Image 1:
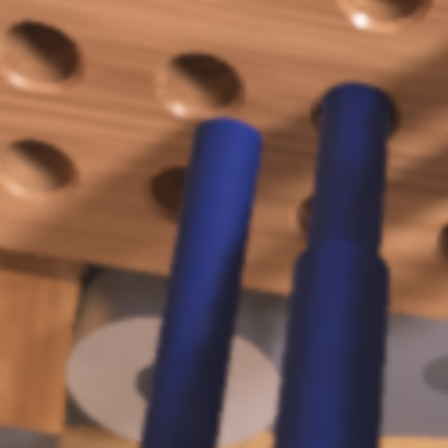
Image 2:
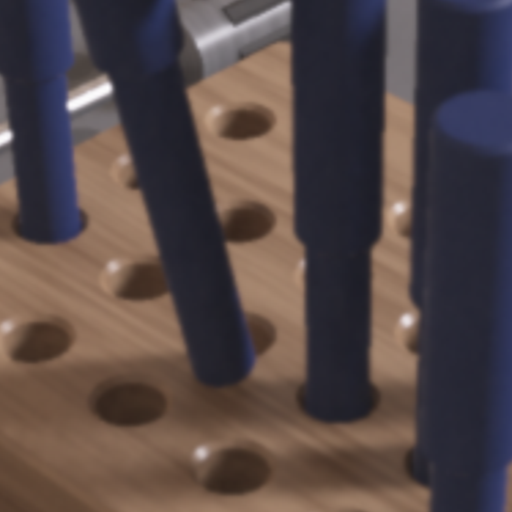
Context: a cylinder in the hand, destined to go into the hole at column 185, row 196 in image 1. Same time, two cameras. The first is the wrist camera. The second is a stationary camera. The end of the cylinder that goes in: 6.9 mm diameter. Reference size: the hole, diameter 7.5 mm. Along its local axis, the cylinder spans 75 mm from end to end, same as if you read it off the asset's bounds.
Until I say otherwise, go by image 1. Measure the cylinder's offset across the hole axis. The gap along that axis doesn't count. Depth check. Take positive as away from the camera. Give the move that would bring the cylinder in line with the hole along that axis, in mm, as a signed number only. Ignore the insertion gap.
+10.3
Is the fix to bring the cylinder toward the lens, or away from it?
Away from the lens, 10.3 mm.
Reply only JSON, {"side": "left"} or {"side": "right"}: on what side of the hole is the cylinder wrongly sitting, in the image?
{"side": "right"}
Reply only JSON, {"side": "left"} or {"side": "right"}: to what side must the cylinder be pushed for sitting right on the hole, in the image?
{"side": "left"}
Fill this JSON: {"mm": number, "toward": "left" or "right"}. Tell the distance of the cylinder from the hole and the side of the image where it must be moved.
{"mm": 3.2, "toward": "left"}
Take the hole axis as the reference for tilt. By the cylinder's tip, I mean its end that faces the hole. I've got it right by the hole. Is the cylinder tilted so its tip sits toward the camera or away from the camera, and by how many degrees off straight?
Tip toward the camera, 12°
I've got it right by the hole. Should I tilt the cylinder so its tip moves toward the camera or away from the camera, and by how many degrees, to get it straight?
Tip away from the camera, 12°
